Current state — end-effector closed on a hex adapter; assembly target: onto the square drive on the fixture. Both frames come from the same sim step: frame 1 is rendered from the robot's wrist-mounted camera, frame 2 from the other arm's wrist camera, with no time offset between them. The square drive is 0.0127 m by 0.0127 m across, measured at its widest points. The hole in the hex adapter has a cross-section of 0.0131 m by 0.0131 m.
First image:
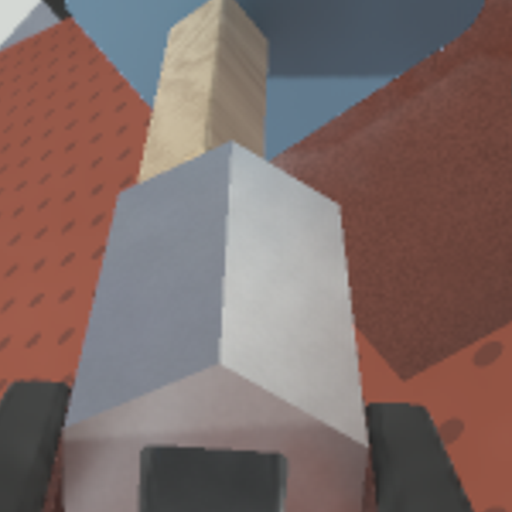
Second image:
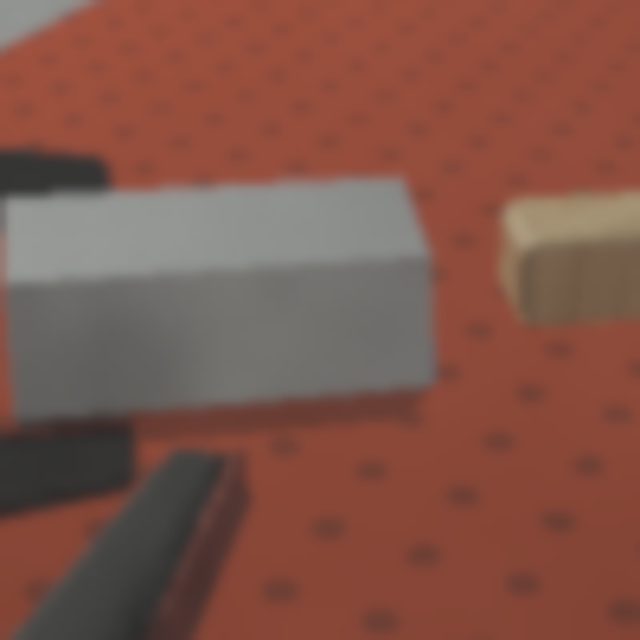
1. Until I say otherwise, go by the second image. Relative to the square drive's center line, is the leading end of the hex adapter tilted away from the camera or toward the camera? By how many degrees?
away, 4 deg
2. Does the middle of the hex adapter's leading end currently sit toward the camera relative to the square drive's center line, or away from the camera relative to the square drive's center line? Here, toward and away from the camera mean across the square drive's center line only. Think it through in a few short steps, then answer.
The second image: leading end at [405, 300], square drive at [509, 264]
The first image: leading end at [225, 253], square drive at [197, 208]
Let g be the gap along the axis, d the offset away from the second image's camera, and s the offset downward in the second image
s ≈ 3.4 mm
In the second image it looks 13.2 mm out along the axis: 0.97 g + 0.23 d = 13.2
In the first image it looks 5.2 mm out along the axis: 0.5 g + 0.84 d + 0.22 s = 5.2
Solving: g = 14.4 mm, d = -3.3 mm
Answer: toward
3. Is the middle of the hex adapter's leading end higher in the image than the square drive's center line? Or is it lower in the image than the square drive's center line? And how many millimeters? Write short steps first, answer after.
Leading end at [405, 300], square drive at [509, 264]
Gap along the axis ≈ 14.5 mm
Pushed straight on, it lands at [518, 290]
Its miss has a component of 26.3 px down in the image
Scale that way ≈ 7.83 px/mm
Offset = 26.3 / 7.83 = 3.4 mm
Answer: lower, 3.4 mm
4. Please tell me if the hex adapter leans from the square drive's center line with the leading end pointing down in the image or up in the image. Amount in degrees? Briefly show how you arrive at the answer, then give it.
Leading end at [405, 300]
30 mm back along its center line: [165, 317]
If it were straight, that would be at [165, 319]
The difference has a component of 2.4 px up in the image
At about 8.29 px/mm, that's 2.4 / 8.29 = 0.3 mm
Its rear end leans asin(0.3 / 30) = 1° that way, so its leading end points down in the image
Answer: down, 1 deg
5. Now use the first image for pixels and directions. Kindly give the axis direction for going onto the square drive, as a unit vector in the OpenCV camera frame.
[0.08, -0.48, 0.87]
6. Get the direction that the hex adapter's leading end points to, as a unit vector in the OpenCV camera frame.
[0.06, -0.42, 0.90]
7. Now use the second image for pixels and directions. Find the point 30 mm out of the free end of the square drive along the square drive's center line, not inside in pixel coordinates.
[277, 283]
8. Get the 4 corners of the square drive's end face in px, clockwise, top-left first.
[502, 210], [522, 248], [517, 320], [498, 280]
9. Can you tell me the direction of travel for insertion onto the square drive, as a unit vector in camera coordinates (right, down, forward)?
[0.96, -0.08, 0.28]
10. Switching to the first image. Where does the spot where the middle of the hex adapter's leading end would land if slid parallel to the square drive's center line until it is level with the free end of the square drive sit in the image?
[230, 196]
